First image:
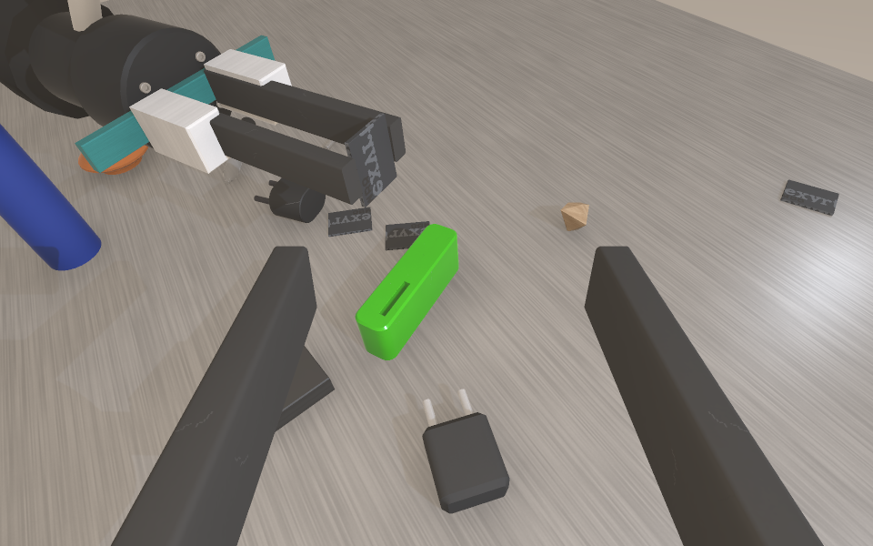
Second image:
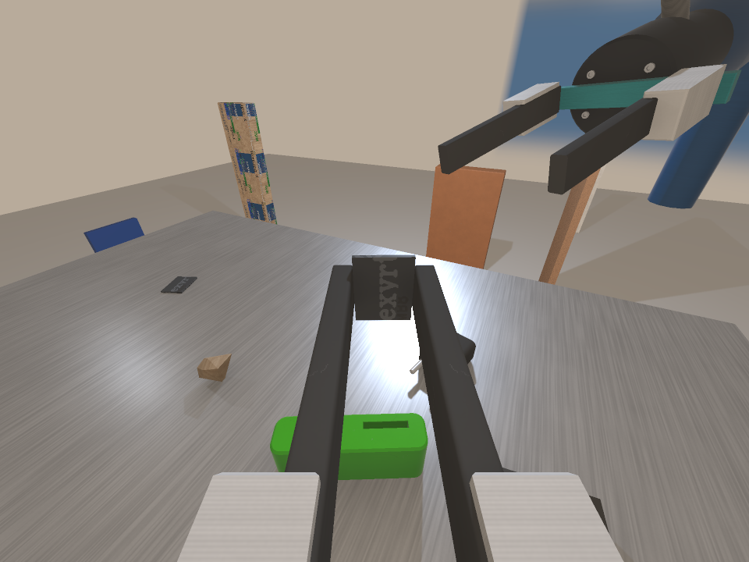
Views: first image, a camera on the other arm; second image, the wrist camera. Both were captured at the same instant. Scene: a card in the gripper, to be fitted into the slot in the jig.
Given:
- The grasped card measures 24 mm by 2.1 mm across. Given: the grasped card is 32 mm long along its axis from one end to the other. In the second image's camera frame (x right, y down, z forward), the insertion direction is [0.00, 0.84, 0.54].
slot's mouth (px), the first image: [394, 298]
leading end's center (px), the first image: [380, 191]
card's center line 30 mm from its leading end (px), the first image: [366, 132]
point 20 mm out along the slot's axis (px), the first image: [389, 274]
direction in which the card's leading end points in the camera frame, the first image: [0.10, 0.68, 0.73]
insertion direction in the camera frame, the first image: [0.07, 0.65, 0.75]
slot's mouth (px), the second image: [385, 424]
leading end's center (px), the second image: [383, 319]
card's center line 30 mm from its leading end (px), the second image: [383, 260]
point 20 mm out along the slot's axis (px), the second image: [386, 403]
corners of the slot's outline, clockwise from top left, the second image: [363, 422], [407, 420], [408, 427], [363, 428]
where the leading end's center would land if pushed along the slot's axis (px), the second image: [381, 420]
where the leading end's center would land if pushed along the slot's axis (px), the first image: [401, 296]
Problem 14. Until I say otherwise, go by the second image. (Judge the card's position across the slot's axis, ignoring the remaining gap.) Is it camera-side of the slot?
No.
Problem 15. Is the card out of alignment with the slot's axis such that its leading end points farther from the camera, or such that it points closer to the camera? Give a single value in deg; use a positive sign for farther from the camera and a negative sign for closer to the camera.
3
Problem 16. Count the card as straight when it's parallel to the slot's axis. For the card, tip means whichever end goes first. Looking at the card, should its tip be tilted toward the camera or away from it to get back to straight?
toward
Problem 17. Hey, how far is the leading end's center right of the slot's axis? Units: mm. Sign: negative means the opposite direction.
-3
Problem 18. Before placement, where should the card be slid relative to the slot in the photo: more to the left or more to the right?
It should be slid more to the right.
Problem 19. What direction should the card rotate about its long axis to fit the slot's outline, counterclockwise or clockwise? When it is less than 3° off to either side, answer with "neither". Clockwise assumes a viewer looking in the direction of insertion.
neither
